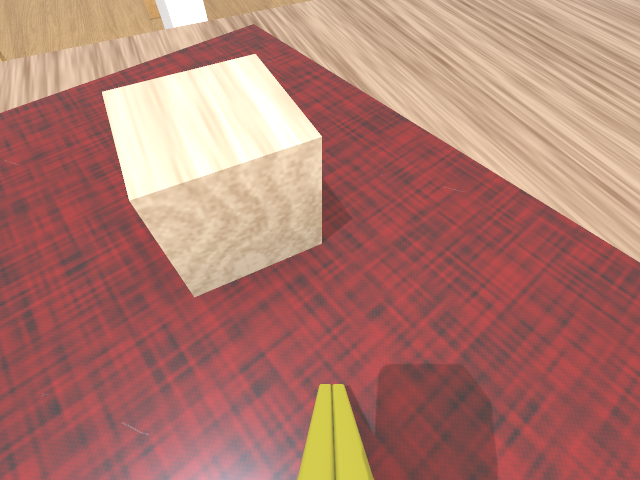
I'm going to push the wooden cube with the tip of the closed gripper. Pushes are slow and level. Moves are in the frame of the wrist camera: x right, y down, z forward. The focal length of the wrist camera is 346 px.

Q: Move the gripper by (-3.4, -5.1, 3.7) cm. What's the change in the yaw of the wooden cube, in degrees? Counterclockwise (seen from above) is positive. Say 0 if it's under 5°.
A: 0

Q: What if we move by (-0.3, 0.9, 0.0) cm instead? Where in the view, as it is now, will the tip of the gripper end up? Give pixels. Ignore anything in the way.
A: (320, 422)
